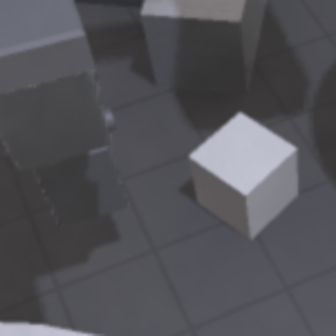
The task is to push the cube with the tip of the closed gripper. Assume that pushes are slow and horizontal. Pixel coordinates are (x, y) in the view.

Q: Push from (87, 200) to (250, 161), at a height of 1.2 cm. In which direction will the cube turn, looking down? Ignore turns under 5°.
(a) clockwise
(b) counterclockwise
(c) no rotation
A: a
